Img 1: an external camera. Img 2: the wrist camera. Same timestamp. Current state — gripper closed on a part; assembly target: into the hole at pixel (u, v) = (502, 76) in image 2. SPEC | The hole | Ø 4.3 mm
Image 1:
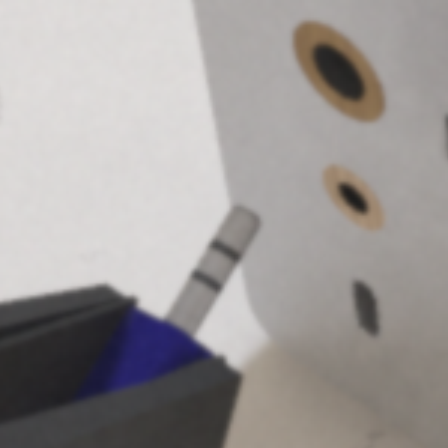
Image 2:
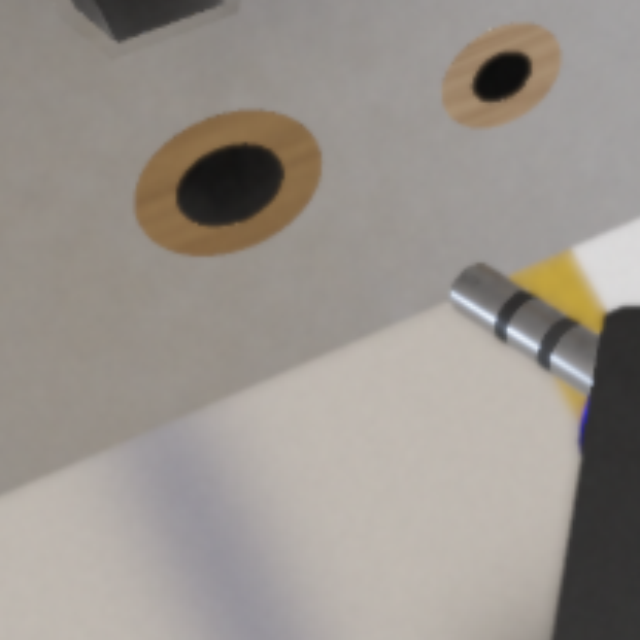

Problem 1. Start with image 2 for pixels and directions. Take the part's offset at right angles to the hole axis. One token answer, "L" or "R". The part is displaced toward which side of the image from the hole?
L
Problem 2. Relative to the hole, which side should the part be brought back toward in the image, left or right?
Right
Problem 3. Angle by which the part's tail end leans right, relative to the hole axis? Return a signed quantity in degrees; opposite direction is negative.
+21.6
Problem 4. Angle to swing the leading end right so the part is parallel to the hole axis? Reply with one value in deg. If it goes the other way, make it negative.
+21.6
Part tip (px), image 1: (248, 211)
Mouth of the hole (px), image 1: (353, 198)
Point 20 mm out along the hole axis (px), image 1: (222, 319)
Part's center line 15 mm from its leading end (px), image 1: (170, 342)
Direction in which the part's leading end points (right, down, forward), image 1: [0.49, -0.86, 0.15]
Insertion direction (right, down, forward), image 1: [0.63, -0.65, 0.43]
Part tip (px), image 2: (465, 284)
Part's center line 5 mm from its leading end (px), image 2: (524, 322)
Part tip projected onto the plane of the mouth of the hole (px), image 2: (379, 142)
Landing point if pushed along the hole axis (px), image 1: (335, 133)
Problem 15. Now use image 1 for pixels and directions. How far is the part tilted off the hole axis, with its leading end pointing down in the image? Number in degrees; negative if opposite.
-16.2
